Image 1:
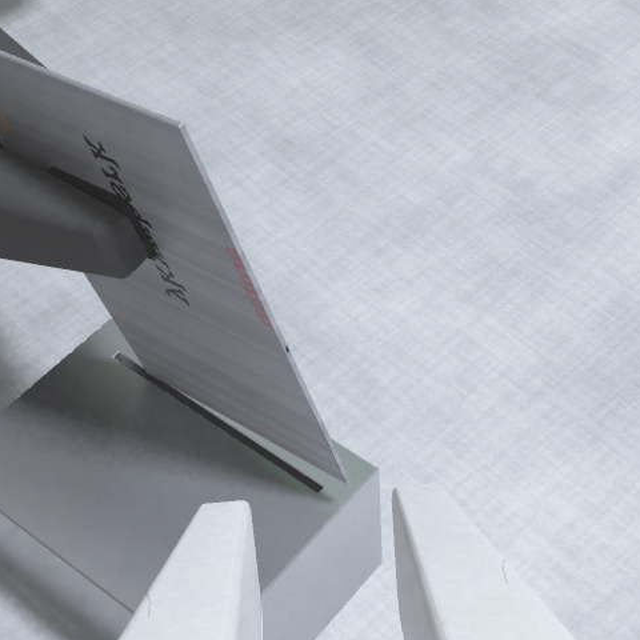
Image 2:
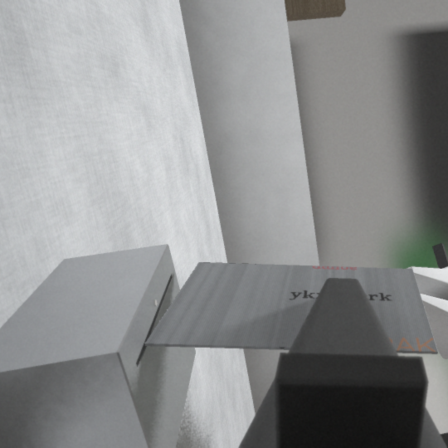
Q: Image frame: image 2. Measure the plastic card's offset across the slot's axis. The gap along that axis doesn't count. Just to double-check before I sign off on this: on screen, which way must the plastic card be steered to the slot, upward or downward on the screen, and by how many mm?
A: Downward, 4.2 mm
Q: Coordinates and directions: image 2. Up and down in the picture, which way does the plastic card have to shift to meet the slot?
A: Down
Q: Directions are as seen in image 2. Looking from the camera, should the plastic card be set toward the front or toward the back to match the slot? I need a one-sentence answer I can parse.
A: It should be set toward the front.
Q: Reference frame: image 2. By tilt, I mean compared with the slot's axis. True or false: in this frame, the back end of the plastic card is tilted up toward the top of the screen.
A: False
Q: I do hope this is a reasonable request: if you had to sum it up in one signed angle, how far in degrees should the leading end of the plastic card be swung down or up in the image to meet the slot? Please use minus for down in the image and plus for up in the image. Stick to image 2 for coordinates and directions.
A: -11°
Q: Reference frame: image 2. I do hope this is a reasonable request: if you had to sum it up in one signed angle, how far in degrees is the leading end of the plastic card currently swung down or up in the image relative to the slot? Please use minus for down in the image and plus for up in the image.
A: +11°
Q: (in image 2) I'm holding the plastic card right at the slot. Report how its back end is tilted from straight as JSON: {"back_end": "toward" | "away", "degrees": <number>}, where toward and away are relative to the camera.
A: {"back_end": "toward", "degrees": 5}
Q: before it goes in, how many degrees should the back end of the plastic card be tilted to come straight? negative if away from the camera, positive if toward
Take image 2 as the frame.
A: -5°
